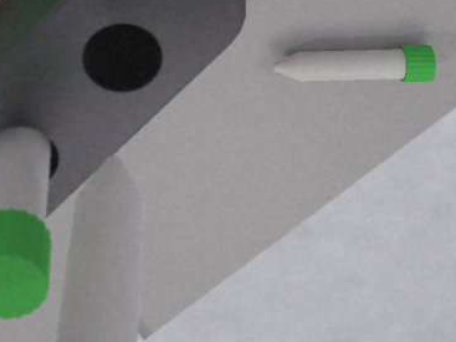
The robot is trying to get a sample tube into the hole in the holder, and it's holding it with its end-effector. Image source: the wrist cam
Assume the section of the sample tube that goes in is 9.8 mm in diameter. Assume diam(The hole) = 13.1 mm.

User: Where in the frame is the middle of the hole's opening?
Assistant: (122,58)
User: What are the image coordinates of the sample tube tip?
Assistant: (114,161)
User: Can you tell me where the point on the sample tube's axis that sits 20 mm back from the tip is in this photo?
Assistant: (103,270)
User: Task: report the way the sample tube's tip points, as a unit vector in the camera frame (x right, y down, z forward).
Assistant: [0.06, -0.53, 0.85]
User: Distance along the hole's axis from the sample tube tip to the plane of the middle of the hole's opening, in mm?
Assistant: 17.4 mm
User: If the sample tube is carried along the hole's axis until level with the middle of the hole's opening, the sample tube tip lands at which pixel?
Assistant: (112,95)
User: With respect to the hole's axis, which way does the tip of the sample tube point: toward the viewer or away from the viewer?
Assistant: toward
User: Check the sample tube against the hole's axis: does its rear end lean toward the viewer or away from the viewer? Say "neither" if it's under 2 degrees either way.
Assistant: away
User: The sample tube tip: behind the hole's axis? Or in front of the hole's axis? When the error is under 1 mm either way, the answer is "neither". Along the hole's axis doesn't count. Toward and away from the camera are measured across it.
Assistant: behind
